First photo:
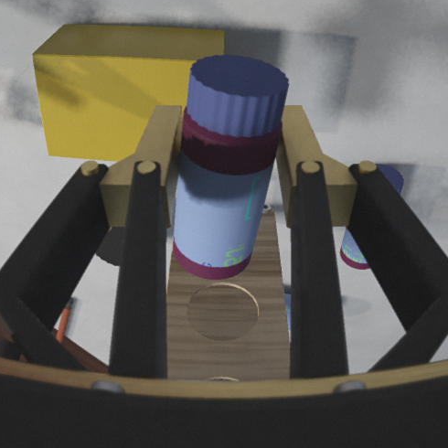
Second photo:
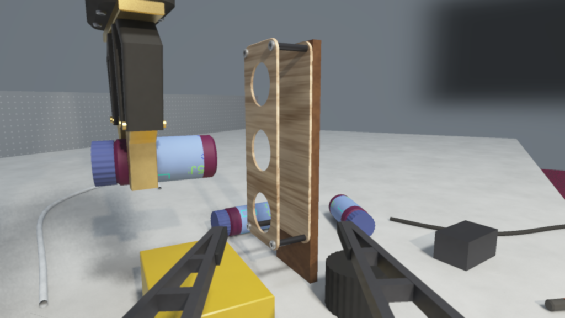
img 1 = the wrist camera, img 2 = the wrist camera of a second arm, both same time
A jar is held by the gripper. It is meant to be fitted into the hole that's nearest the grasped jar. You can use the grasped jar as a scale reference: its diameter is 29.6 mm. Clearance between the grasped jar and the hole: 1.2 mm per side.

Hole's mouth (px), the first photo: [222, 310]
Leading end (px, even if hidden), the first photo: [211, 252]
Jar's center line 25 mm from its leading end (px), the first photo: [219, 204]
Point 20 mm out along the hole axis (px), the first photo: [223, 283]
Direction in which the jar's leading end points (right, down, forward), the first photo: [-0.13, 0.86, 0.50]
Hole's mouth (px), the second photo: [260, 150]
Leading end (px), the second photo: [213, 155]
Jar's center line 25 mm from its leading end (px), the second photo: [176, 158]
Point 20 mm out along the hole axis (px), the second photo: [236, 152]
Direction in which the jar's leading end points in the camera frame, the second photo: [0.92, -0.07, 0.39]
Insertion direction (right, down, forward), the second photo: [0.87, -0.08, 0.48]
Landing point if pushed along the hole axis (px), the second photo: [263, 151]
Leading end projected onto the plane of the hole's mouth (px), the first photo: [212, 309]
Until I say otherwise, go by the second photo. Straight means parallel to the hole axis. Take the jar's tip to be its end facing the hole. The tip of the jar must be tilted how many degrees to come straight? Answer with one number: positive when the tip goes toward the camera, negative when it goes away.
-5.9°
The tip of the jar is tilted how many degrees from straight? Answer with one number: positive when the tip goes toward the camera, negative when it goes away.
+5.9°
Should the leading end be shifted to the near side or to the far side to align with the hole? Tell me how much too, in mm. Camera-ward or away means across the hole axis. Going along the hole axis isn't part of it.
4.6 mm to the far side
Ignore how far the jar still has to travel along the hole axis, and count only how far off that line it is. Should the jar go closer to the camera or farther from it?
Farther
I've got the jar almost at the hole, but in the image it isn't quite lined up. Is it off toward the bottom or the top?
bottom
